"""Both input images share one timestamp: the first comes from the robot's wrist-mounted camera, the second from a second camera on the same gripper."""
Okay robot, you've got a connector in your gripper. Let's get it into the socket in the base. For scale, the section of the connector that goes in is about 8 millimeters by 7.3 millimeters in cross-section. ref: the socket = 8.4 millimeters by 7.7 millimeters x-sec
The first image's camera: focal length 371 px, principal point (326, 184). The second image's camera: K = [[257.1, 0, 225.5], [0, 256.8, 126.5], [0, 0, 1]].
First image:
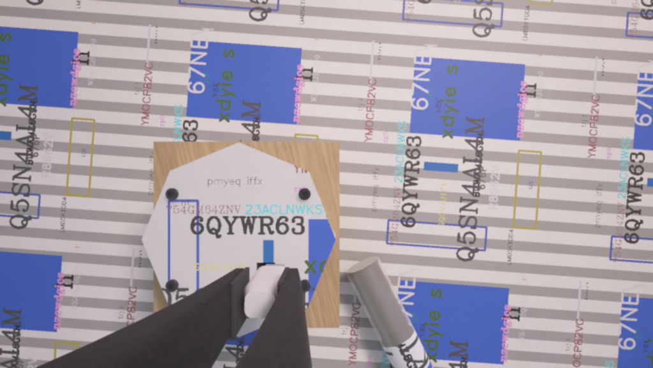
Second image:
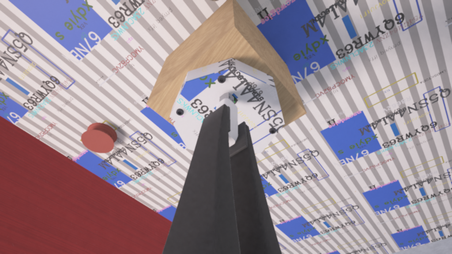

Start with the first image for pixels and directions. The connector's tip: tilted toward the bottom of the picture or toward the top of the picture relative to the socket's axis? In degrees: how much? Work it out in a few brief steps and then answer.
Tip at (275, 272)
30 mm back along its center line: (266, 290)
If it were straight, that would be at (264, 291)
The difference has a component of 0.7 px toward the top of the picture
At about 2.73 px/mm, that's 0.7 / 2.73 = 0.3 mm
Its back end leans asin(0.3 / 30) = 1° that way, so its tip points toward the bottom of the picture
=> 1 degree down

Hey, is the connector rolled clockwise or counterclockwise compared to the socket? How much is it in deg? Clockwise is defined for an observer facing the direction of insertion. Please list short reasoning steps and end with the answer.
Across its tip, its midline runs from (266, 272) to (284, 272)
Matched to the socket, that would run from (266, 272) to (284, 272)
So it's rolled about 0°
=> 0 degrees

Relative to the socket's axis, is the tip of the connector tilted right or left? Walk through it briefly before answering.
Tip at (275, 272)
30 mm back along its center line: (266, 290)
If it were straight, that would be at (264, 291)
The difference has a component of 2.4 px right
At about 2.73 px/mm, that's 2.4 / 2.73 = 0.9 mm
Its back end leans asin(0.9 / 30) = 2° that way, so its tip points left
=> left

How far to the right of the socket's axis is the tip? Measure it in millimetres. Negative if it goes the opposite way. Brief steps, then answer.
Tip at (275, 272), socket at (265, 271)
Gap along the axis ≈ 1.4 mm
Pushed straight in, it lands at (275, 271)
Its miss has a component of 9.9 px right
Scale that way ≈ 2.22 px/mm
Offset = 9.9 / 2.22 = 4.5 mm
=> 4.5
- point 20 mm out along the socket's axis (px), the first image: (257, 282)
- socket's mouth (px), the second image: (231, 100)
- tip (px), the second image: (227, 97)
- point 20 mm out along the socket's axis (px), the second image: (231, 117)
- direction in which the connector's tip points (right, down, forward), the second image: [0.03, -0.61, 0.79]
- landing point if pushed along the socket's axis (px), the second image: (227, 96)
